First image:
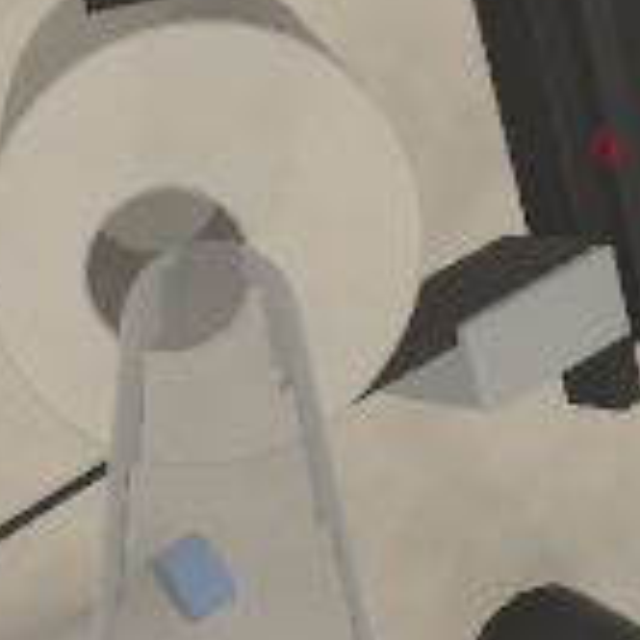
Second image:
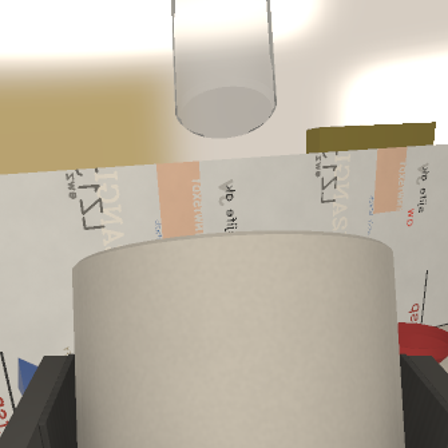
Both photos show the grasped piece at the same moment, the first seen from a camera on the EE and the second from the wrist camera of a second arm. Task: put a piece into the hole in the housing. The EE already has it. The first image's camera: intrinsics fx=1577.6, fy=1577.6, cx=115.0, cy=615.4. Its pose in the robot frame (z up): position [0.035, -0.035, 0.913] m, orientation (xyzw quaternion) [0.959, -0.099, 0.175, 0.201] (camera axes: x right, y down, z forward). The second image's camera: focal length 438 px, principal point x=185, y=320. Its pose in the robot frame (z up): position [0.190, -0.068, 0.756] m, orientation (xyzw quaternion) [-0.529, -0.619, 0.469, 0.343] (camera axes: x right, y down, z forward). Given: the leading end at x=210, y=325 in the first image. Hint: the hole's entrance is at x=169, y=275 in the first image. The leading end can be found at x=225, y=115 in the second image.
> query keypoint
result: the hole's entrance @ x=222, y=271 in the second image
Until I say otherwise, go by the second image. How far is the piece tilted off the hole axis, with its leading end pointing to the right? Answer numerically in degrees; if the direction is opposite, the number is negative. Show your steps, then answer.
Leading end at x=225, y=115
20 mm back along its center line: x=220, y=15
If it were straight, that would be at x=221, y=10
The difference has a component of 0.5 px to the left
At about 5.35 px/mm, that's 0.5 / 5.35 = 0.1 mm
Its rear end leans asin(0.1 / 20) = 0° that way
So: 0
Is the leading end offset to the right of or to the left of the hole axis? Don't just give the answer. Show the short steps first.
Leading end at x=225, y=115, hole at x=222, y=271
Gap along the axis ≈ 28.5 mm
Pushed straight in, it lands at x=232, y=267
Its miss has a component of 10.2 px to the right
Scale that way ≈ 5.39 px/mm
Offset = 10.2 / 5.39 = 1.9 mm
So: right
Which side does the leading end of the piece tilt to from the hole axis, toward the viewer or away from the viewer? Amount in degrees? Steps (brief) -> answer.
Leading end at x=225, y=115
20 mm back along its center line: x=220, y=15
If it were straight, that would be at x=221, y=10
The difference has a component of 4.5 px away from the viewer
At about 3.91 px/mm, that's 4.5 / 3.91 = 1.2 mm
Its rear end leans asin(1.2 / 20) = 3° that way, so its leading end points toward the viewer
So: 3 degrees toward
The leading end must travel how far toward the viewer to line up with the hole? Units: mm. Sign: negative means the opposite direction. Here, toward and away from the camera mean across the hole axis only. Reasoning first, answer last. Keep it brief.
The second image: leading end at x=225, y=115, hole at x=222, y=271
The first image: leading end at x=210, y=325, hole at x=169, y=275
Let g be the gap along the axis, d the offset away from the second image's camera, and s the offset to the right in the second image
s ≈ 1.9 mm
In the second image it looks 28.7 mm out along the axis: 0.99 g - 0.15 d = 28.7
In the first image it looks 3.2 mm across the axis (right is positive): -1.0 d - 0.03 s = 3.2
Solving: g = 28.5 mm, d = -3.3 mm
So: -3.3
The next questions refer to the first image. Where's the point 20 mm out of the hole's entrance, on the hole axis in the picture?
x=179, y=325
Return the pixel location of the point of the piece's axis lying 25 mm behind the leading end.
x=216, y=413
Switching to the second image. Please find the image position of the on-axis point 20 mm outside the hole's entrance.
x=218, y=167
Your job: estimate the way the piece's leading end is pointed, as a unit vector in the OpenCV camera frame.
[0.04, 0.99, -0.10]
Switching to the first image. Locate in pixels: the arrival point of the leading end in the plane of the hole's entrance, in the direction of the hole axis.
x=192, y=253
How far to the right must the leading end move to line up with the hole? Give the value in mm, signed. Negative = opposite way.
-3.3
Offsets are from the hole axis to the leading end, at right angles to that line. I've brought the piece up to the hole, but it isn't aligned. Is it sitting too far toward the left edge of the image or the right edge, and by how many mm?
The right edge, 3.3 mm
